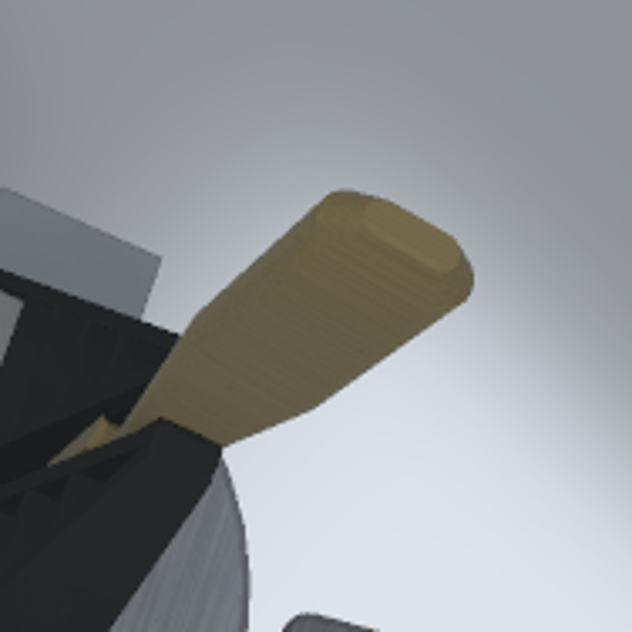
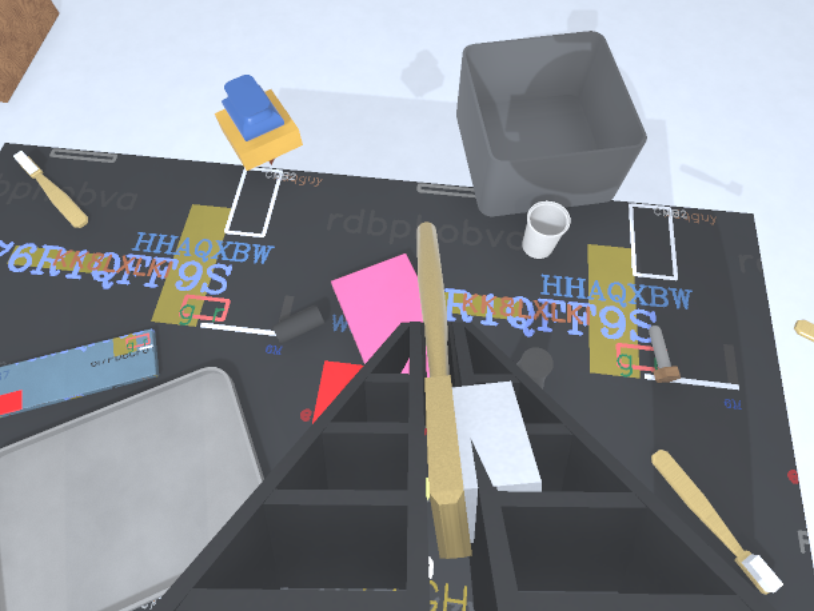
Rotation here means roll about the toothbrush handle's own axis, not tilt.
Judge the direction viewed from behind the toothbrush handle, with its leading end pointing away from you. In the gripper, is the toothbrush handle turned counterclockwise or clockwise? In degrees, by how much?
counterclockwise, 8 deg
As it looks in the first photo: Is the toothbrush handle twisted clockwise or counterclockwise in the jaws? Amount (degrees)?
clockwise, 8 deg
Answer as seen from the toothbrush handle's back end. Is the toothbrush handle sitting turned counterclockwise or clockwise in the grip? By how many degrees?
counterclockwise, 8 deg
